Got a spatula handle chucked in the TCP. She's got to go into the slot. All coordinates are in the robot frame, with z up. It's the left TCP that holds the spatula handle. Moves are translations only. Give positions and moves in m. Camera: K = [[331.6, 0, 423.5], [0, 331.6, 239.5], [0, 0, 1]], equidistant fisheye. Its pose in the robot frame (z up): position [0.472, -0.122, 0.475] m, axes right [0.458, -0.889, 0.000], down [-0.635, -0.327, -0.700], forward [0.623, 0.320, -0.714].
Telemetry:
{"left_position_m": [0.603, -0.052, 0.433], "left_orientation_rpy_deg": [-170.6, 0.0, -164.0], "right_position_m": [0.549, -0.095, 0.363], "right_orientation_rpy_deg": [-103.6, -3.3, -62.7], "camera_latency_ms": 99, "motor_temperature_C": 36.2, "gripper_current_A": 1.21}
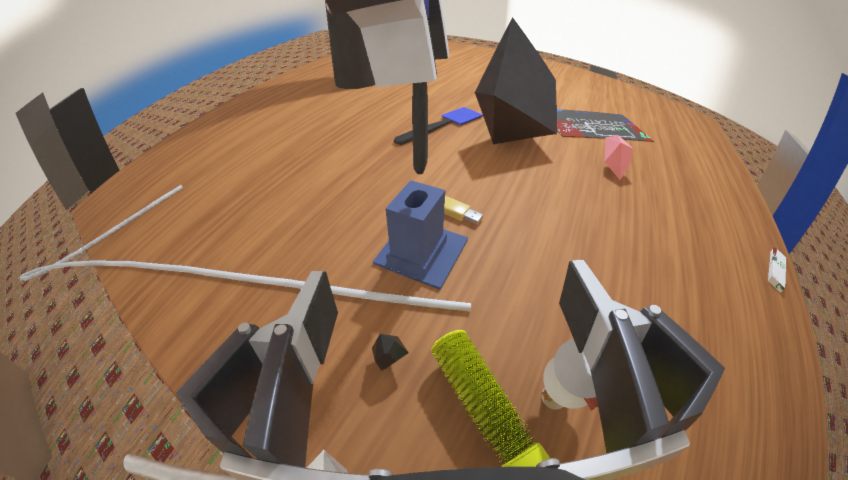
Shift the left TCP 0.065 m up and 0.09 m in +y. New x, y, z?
[0.603, 0.038, 0.498]

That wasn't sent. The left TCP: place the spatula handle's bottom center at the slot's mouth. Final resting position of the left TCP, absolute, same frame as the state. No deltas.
[0.599, -0.051, 0.417]

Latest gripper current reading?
1.21 A
